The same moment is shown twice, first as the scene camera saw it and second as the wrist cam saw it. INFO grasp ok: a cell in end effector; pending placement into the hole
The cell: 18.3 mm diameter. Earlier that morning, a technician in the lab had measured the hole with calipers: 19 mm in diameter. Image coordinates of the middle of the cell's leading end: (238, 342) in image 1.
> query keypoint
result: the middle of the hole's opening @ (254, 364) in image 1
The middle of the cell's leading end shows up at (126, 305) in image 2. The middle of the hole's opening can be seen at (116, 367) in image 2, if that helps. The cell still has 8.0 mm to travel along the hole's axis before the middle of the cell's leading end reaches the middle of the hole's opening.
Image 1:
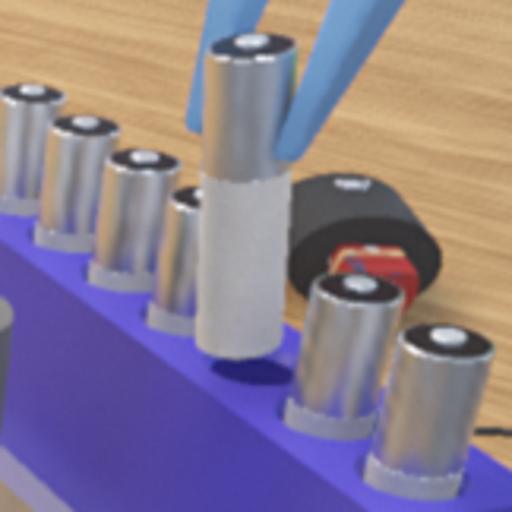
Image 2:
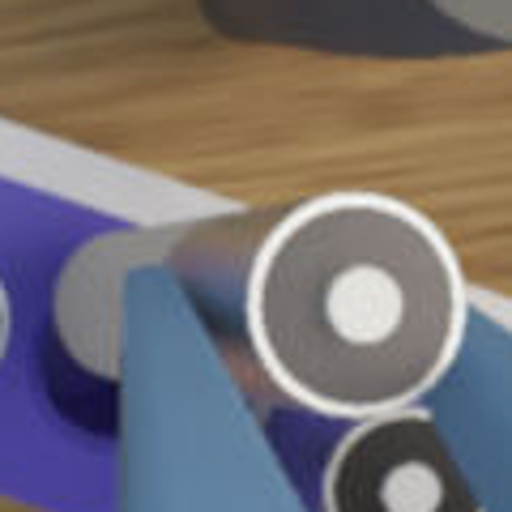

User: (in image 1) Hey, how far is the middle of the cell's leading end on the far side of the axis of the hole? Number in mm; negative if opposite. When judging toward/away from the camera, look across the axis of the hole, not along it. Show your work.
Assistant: Image 1: tip at (238, 342), hole at (254, 364)
Image 2: tip at (126, 305), hole at (116, 367)
Let g be the gap along the axis, d the offset away from image 1's camera, and s the offset to the right in image 1
s ≈ -4.4 mm
In image 1 it looks 4.4 mm out along the axis: 0.92 g + 0.39 d = 4.4
In image 2 it looks -3.7 mm out along the axis: 0.24 g + 0.91 d - 0.33 s = -3.7
Solving: g = 8.1 mm, d = -7.8 mm
Answer: -7.8

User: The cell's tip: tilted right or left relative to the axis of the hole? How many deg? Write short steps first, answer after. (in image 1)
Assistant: Tip at (238, 342)
50 mm back along its center line: (248, 118)
If it were straight, that would be at (282, 116)
The difference has a component of 33.2 px left
At about 5.0 px/mm, that's 33.2 / 5.0 = 6.6 mm
Its back end leans asin(6.6 / 50) = 8° that way, so its tip points right
Answer: Right, 8°

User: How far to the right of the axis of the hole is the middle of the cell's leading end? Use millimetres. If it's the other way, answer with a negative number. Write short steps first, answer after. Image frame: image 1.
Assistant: Tip at (238, 342), hole at (254, 364)
Gap along the axis ≈ 8.0 mm
Pushed straight in, it lands at (232, 375)
Its miss has a component of 20.3 px left
Scale that way ≈ 4.59 px/mm
Offset = 20.3 / 4.59 = 4.4 mm
Answer: -4.4

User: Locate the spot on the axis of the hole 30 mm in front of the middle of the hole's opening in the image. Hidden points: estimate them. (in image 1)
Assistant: (280, 237)

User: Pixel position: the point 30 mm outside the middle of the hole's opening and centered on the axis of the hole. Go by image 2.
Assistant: (170, 407)

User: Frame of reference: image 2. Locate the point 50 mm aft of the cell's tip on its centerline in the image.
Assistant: (285, 305)

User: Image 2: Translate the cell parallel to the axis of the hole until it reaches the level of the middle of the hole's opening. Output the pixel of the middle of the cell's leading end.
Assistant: (114, 298)
